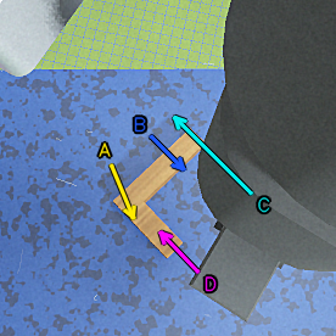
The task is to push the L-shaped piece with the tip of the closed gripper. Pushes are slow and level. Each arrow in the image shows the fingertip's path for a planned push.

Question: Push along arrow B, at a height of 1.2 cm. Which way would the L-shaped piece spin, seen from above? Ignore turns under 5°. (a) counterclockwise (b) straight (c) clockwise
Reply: c
